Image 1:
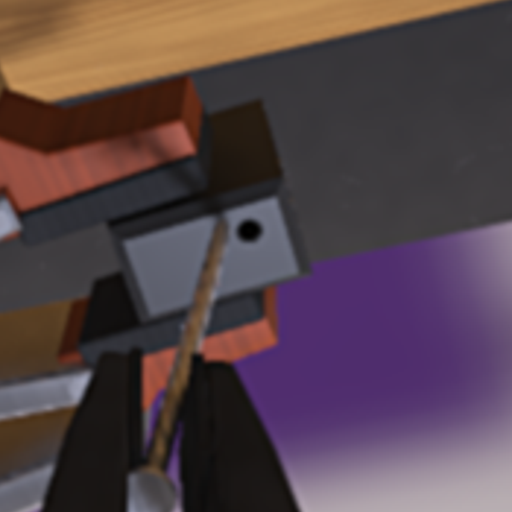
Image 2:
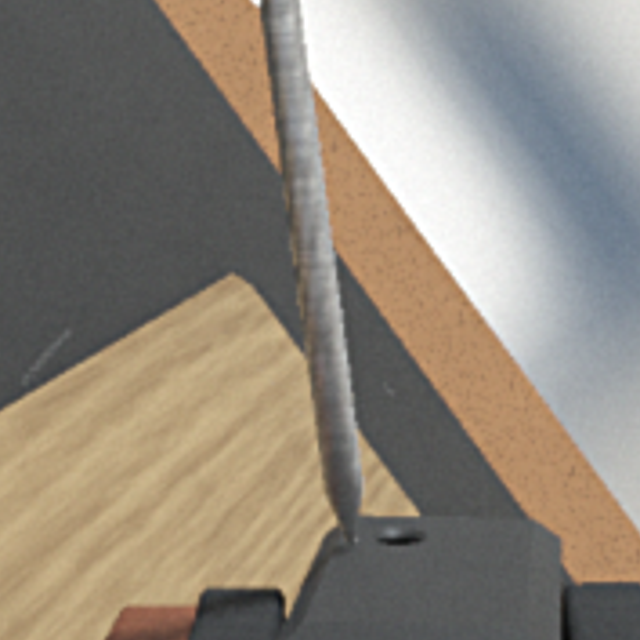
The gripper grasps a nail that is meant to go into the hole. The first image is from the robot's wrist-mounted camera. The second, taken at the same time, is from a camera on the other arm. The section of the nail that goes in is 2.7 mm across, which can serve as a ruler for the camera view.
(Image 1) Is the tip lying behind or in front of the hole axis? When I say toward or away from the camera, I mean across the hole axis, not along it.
in front
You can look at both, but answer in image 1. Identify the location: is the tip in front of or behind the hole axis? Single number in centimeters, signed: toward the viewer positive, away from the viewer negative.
0.27
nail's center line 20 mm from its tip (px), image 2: (315, 269)
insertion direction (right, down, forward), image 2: [0.01, 1.00, 0.09]
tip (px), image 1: (225, 219)
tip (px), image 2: (351, 545)
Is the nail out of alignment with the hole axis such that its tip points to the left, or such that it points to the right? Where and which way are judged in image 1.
right
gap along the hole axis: 0.02 cm
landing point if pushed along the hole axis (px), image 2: (351, 547)
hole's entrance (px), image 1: (249, 231)
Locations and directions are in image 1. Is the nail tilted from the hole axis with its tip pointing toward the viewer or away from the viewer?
away
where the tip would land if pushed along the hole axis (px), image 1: (225, 219)
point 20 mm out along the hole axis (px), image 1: (262, 293)
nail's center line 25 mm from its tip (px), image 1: (205, 290)
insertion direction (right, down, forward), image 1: [-0.02, -0.42, 0.91]
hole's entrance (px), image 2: (399, 536)
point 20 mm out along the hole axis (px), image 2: (397, 255)
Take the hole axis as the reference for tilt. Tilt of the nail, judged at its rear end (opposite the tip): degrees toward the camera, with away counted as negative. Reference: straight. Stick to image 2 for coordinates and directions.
8°
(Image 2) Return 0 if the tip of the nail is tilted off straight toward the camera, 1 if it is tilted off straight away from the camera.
1
